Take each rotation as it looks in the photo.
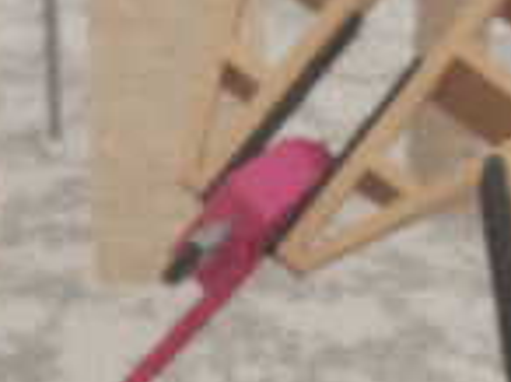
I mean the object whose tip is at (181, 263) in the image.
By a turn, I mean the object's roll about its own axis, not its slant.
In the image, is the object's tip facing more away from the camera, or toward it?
Toward
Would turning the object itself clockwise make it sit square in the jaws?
No
